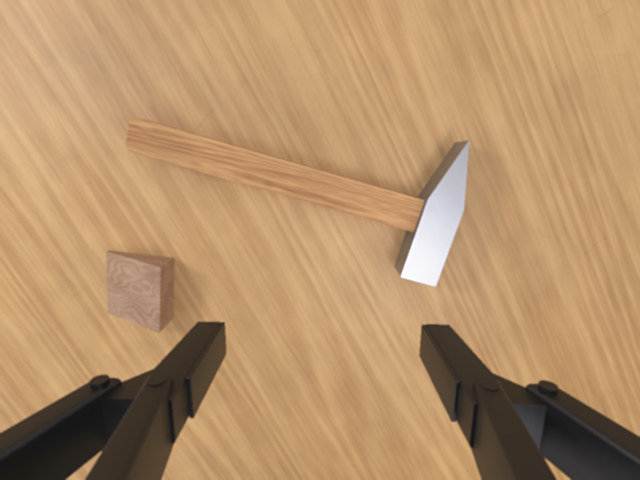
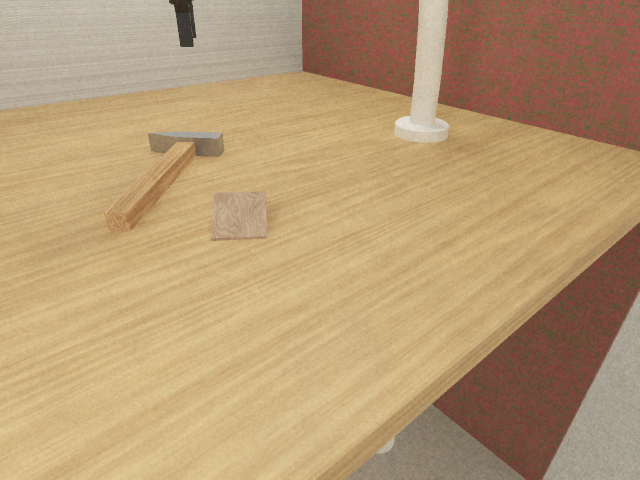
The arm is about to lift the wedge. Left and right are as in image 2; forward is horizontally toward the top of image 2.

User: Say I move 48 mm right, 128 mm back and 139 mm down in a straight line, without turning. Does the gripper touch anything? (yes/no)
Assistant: no
